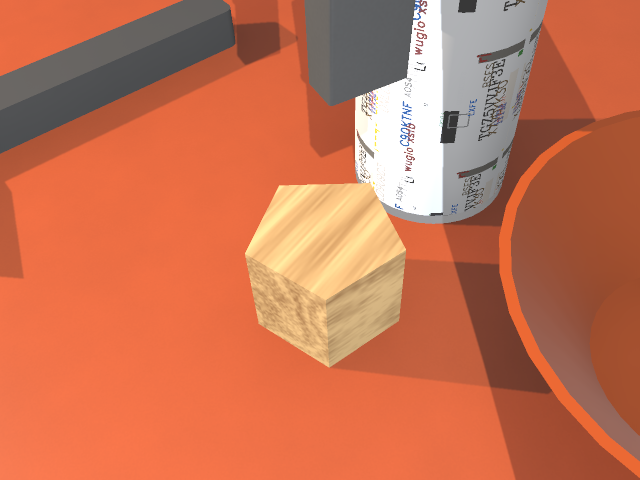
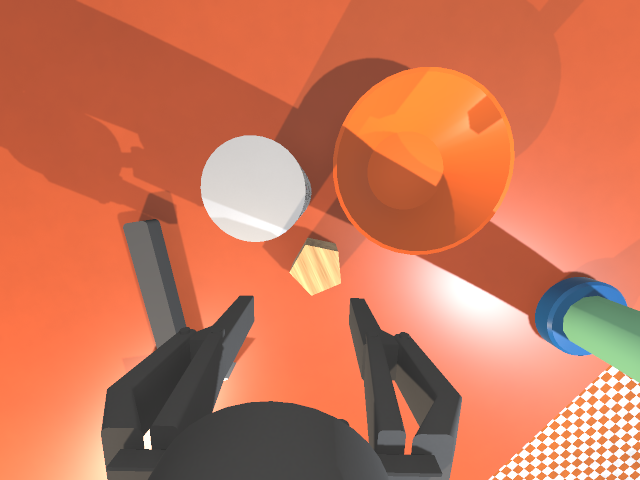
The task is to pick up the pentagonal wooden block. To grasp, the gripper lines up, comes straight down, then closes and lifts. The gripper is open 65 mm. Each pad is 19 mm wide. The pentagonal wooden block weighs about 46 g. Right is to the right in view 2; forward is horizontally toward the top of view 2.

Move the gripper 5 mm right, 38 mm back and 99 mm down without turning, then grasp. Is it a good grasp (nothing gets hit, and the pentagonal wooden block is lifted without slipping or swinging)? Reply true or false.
false
